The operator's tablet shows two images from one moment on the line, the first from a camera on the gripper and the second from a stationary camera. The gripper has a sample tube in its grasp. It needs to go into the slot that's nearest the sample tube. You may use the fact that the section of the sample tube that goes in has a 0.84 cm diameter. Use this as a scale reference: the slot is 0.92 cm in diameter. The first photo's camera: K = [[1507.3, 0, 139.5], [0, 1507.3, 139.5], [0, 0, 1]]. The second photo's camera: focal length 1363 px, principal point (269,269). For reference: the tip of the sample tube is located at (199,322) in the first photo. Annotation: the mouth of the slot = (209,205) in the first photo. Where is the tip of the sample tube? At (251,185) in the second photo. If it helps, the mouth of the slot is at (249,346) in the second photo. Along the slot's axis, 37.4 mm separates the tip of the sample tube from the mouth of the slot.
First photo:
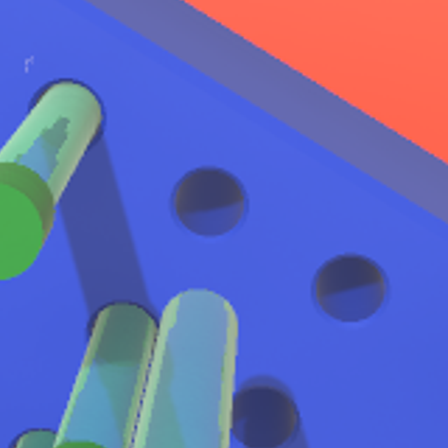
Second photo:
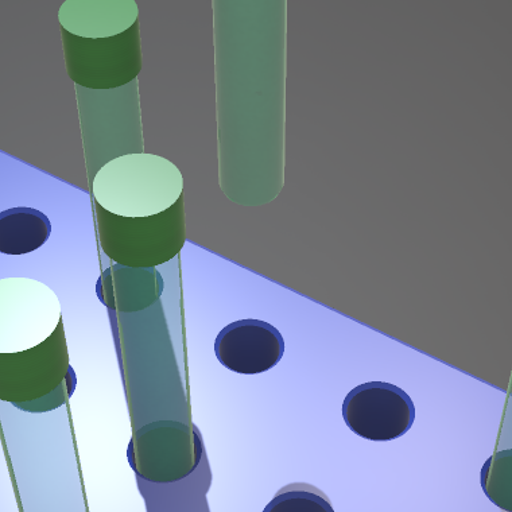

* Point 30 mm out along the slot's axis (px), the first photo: (197,275)
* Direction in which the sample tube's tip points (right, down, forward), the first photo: [0.09, -0.22, 0.97]
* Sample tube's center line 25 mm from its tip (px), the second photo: (249,31)
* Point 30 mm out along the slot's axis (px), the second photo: (247,207)
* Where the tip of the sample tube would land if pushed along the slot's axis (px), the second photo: (253,362)
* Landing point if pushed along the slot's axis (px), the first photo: (214,227)

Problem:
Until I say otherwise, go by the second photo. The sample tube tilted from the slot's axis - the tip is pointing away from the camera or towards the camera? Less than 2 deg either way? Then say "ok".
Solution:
ok

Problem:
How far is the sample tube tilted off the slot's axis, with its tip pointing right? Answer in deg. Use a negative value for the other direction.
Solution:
0

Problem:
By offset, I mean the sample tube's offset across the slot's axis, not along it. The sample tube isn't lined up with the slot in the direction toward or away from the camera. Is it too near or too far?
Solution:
Too near

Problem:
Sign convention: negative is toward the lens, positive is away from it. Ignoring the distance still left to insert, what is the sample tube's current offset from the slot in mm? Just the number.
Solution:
-3.1

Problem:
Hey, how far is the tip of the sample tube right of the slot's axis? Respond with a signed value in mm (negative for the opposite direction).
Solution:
0.6

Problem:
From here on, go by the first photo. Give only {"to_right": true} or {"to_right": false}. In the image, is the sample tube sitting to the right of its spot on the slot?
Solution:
{"to_right": true}
